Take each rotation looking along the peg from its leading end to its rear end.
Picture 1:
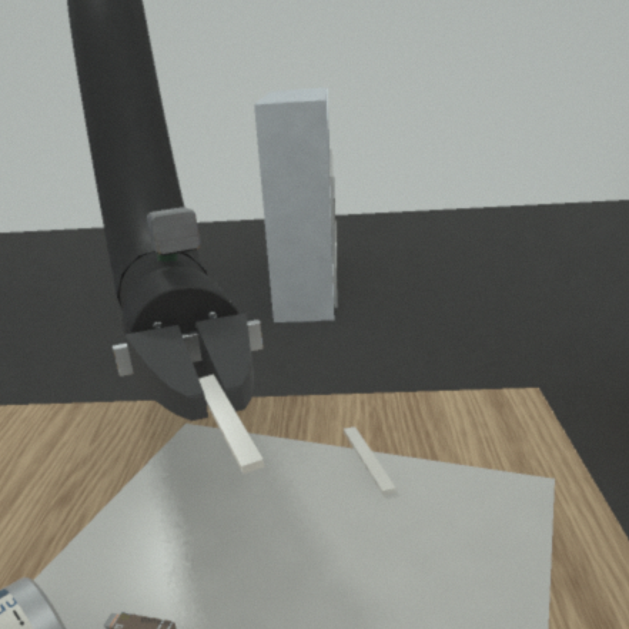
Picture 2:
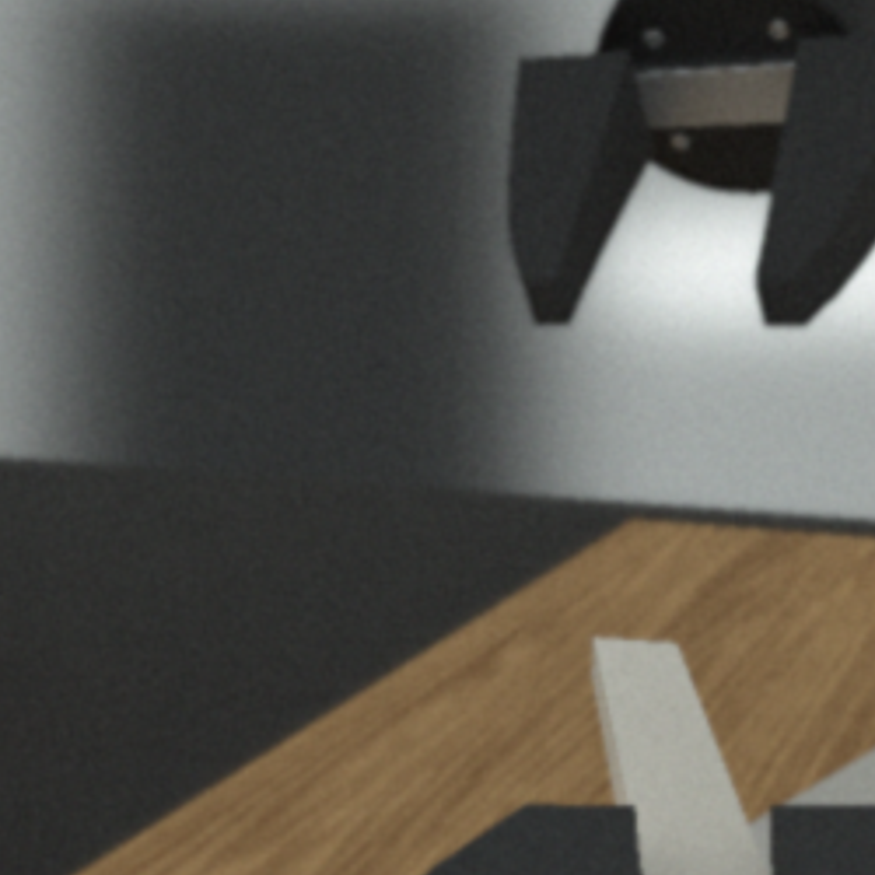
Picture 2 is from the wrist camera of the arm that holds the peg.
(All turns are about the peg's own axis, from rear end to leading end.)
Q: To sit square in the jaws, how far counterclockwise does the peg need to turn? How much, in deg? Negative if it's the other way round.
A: -5
